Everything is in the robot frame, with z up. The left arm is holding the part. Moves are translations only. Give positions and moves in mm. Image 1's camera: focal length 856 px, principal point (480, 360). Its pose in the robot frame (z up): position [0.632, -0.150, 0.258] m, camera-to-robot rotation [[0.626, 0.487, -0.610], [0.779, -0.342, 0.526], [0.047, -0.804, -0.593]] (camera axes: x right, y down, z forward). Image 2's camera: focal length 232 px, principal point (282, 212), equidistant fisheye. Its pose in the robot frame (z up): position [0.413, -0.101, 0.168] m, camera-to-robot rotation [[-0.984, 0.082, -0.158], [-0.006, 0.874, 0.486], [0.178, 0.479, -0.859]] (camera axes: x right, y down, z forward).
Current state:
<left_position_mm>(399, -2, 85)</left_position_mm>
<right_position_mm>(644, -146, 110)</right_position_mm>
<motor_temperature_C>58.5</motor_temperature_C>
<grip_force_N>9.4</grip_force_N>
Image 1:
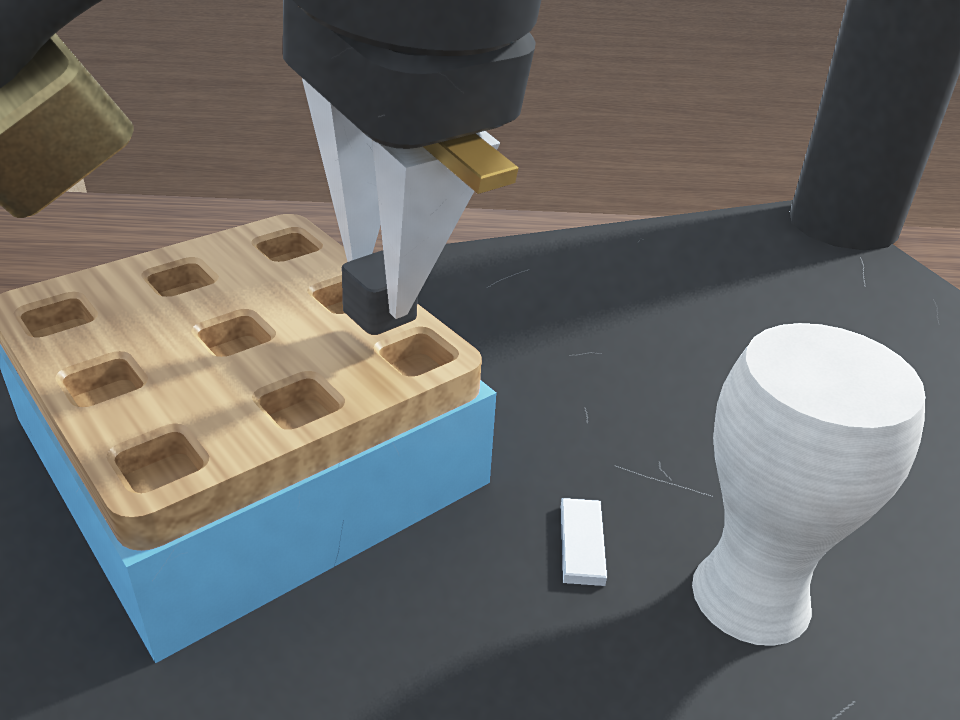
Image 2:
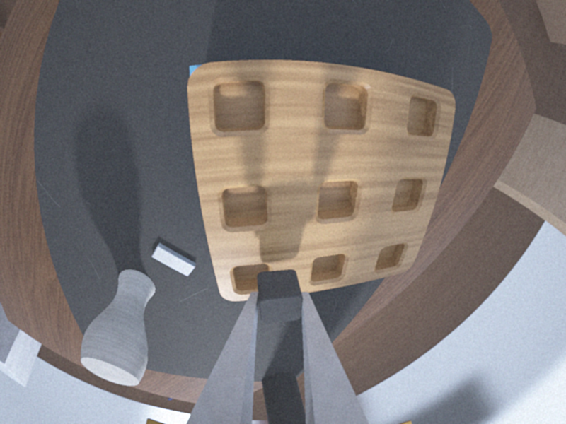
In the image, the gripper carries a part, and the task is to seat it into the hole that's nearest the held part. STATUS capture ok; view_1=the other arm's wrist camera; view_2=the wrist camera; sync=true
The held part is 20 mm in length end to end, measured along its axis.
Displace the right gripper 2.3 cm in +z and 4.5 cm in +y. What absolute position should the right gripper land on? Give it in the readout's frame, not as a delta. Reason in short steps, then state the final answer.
Now at (644, -146, 110)
Move by (0, 45, 23)
x: 644 + 0 = 644
y: -146 + 45 = -101
z: 110 + 23 = 133
Final answer: (644, -101, 133)
